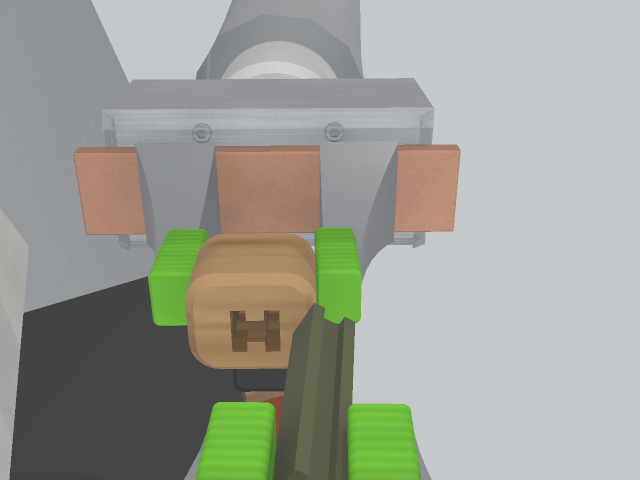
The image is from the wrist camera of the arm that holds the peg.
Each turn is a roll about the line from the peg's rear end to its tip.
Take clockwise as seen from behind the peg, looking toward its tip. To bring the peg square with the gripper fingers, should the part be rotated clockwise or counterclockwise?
counterclockwise

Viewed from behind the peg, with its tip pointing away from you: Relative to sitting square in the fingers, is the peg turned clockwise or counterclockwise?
clockwise

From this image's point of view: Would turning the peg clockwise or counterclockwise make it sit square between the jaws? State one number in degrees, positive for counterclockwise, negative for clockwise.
28
